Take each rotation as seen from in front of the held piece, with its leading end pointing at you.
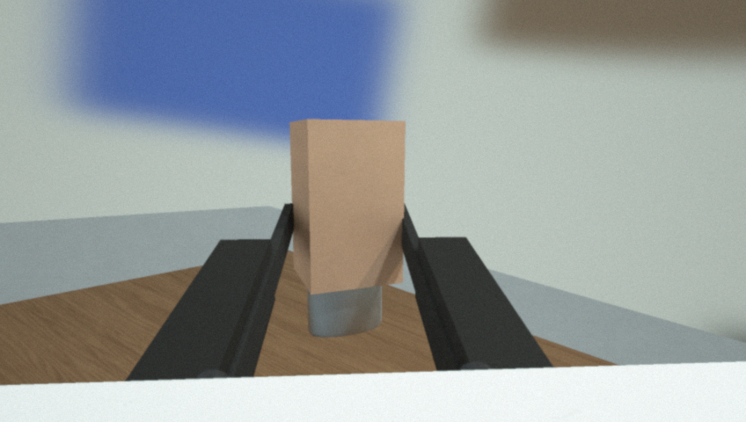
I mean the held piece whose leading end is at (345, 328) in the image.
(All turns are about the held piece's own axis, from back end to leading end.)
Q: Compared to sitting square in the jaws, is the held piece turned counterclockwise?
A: No

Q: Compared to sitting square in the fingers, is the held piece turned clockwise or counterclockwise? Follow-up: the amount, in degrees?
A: Clockwise, 17°
